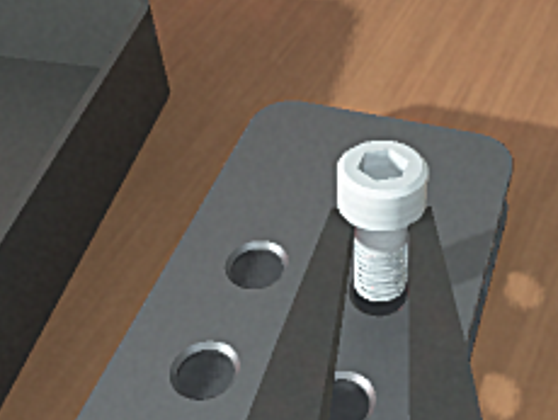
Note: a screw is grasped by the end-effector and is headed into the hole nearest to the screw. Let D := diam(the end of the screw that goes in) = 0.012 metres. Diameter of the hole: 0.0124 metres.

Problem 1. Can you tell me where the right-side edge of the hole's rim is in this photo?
(407, 289)
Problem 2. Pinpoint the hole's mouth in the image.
(380, 290)
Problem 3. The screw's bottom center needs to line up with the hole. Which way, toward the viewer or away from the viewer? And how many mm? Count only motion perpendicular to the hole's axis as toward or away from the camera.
0 mm
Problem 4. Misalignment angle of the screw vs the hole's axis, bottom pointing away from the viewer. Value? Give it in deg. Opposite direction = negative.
-5
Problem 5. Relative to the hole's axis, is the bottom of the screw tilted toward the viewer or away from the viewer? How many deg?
Toward, 5°
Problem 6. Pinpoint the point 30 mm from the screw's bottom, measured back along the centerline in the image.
(382, 183)
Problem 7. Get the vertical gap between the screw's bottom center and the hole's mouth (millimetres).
3 mm
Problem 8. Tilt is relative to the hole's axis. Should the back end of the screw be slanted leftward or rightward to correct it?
It should be slanted leftward.
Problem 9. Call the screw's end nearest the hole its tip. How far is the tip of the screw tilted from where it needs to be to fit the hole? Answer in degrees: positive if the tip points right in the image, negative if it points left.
-2°
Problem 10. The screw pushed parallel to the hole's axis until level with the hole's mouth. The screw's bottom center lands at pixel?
(380, 290)
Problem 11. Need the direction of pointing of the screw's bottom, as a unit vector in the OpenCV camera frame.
[-0.06, 0.74, 0.67]
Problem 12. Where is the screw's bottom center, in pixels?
(380, 283)
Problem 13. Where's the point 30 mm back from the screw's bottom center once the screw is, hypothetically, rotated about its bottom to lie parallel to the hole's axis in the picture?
(377, 191)
